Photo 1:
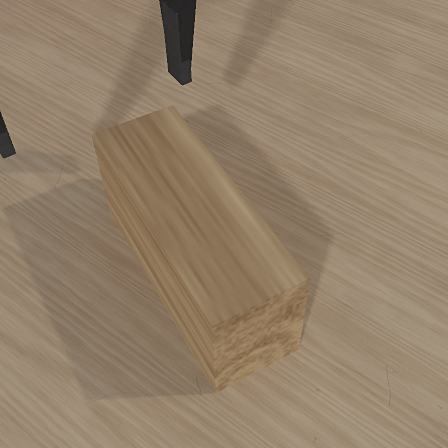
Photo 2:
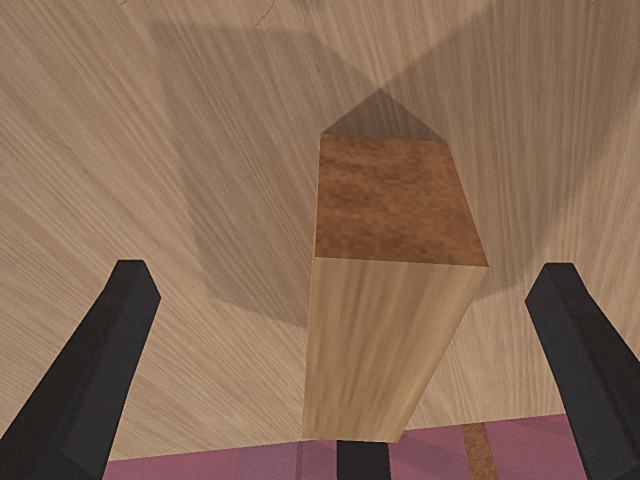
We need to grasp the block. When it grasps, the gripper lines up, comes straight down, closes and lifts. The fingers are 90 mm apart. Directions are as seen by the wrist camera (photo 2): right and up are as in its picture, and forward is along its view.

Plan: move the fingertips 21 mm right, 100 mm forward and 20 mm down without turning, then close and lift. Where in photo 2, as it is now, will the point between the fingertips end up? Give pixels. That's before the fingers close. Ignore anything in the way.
(374, 302)

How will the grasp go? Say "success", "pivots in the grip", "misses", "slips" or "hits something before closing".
success

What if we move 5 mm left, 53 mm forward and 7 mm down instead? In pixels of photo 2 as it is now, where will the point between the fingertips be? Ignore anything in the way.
(319, 284)

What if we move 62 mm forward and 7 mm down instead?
(333, 282)

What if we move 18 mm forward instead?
(337, 274)
